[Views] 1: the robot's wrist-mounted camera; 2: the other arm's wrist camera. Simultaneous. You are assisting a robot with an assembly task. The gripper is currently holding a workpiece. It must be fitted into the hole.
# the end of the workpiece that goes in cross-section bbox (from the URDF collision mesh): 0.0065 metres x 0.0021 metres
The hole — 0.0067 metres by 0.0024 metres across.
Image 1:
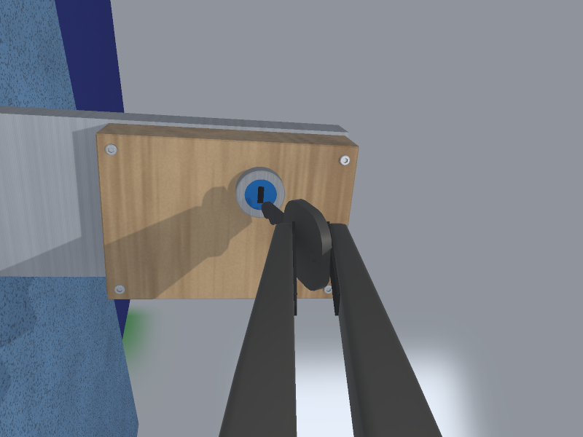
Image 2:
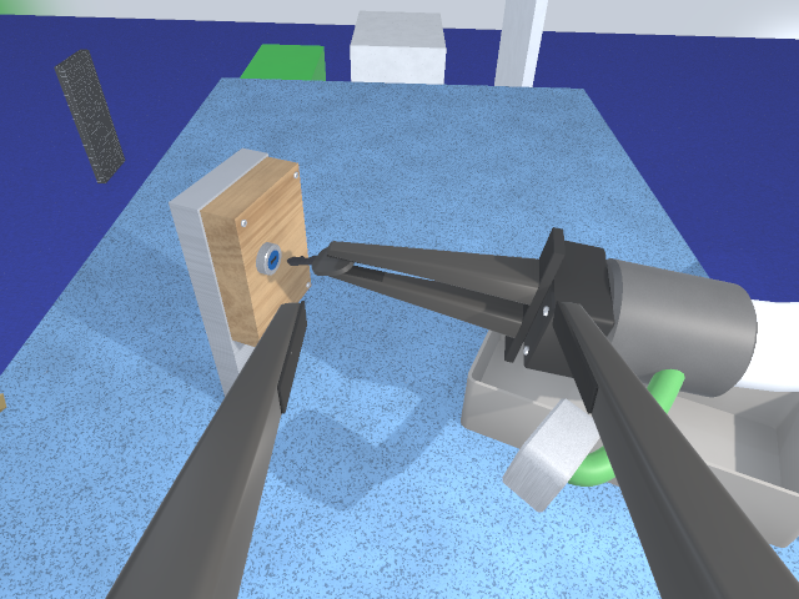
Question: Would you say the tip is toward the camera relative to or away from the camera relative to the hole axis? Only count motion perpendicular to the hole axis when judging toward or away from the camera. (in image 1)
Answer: Away

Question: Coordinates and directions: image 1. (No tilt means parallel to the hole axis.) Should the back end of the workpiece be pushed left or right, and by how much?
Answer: Left, 17°

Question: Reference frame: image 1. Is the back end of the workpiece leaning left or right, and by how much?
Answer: Right, 17°

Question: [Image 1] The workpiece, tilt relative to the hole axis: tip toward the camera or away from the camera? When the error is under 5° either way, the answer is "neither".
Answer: Toward

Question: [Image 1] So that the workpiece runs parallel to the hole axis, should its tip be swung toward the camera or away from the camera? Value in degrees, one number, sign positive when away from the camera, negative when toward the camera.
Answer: 6

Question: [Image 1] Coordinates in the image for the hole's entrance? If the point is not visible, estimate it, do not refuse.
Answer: [260, 194]

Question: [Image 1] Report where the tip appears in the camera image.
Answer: [264, 207]

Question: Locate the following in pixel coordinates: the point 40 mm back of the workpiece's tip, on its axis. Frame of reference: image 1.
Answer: [315, 253]

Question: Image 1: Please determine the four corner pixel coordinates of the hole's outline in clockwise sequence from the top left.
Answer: [258, 186], [264, 186], [263, 203], [257, 203]

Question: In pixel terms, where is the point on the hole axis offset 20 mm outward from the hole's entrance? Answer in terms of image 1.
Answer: [265, 213]

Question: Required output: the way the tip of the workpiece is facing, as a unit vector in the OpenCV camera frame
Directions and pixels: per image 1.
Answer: [-0.43, -0.36, 0.83]

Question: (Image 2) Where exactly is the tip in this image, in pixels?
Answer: [287, 261]

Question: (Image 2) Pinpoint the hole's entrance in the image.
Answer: [273, 260]

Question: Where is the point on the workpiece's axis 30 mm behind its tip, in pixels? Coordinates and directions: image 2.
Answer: [330, 259]

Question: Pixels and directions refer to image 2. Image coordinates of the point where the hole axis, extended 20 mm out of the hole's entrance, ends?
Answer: [303, 267]

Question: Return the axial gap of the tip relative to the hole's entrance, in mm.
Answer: 8.9 mm

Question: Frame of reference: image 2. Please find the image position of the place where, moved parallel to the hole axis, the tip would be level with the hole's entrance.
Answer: [274, 257]

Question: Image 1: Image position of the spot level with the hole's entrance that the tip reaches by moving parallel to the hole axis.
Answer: [261, 199]

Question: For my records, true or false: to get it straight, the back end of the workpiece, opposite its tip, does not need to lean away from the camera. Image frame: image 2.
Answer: False

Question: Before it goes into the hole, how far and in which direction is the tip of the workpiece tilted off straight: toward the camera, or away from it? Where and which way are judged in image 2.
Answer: 12° away from the camera
